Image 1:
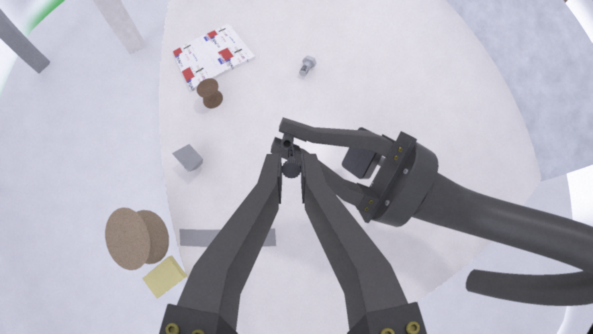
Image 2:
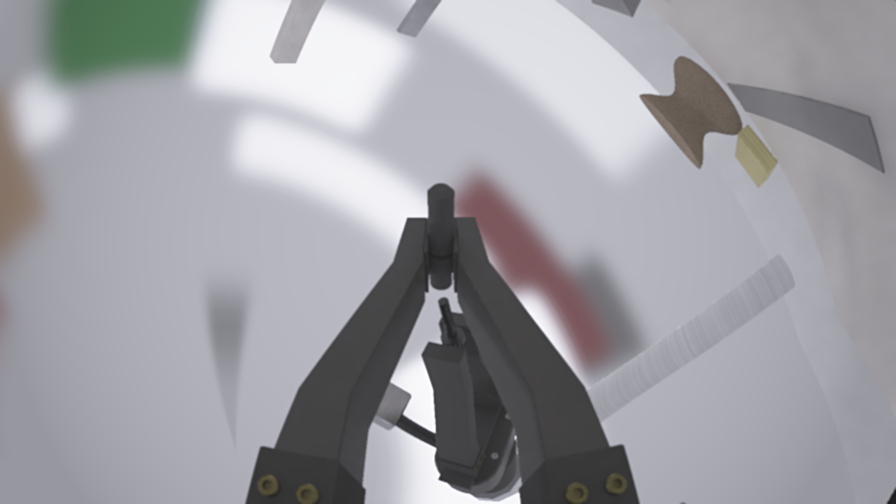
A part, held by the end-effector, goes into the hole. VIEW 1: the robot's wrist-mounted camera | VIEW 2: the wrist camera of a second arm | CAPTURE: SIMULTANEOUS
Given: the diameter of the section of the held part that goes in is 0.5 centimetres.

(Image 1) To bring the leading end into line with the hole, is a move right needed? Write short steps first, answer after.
Leading end at (291, 149), hole at (287, 144)
Gap along the axis ≈ 7.0 mm
Pushed straight in, it lands at (291, 146)
Its miss has a component of 4.8 px right
Scale that way ≈ 1.33 px/mm
Offset = 4.8 / 1.33 = 3.6 mm
Final answer: No

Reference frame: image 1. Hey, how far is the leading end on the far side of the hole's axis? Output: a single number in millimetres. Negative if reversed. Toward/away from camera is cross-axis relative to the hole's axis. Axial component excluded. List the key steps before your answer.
Image 1: leading end at (291, 149), hole at (287, 144)
Image 2: leading end at (443, 300), hole at (441, 282)
Let g be the gap along the axis, d the offset away from image 1's camera, and s the offset to the right in image 1
s ≈ 3.6 mm
In image 1 it looks 3.3 mm out along the axis: 0.26 g + 0.96 d - 0.04 s = 3.3
In image 2 it looks 7.6 mm out along the axis: 0.69 g + 0.18 d + 0.7 s = 7.6
Solving: g = 6.9 mm, d = 1.7 mm
Final answer: 1.7

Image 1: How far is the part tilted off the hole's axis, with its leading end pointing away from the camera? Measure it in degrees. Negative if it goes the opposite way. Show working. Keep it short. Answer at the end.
If it were straight, the part would be seen about 16° from end-on
It's seen about 29° from end-on
Its tail end leans 29 - 16 = 13° farther from the camera, so its leading end points closer to the camera
Final answer: -13

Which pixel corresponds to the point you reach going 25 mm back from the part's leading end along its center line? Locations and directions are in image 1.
(291, 168)

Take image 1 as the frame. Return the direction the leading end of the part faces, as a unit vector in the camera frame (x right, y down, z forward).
[-0.01, -0.53, 0.85]

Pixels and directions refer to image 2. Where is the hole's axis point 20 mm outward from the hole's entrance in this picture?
(441, 312)

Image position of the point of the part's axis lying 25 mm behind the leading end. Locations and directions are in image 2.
(452, 337)

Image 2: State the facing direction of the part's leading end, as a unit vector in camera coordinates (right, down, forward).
[-0.19, -0.82, -0.53]

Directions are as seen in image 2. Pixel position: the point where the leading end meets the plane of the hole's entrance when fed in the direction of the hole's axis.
(443, 289)

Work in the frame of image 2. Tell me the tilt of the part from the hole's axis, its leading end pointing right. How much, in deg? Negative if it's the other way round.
-11

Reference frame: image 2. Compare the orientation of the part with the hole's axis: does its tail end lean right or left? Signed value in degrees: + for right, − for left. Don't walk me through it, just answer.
11
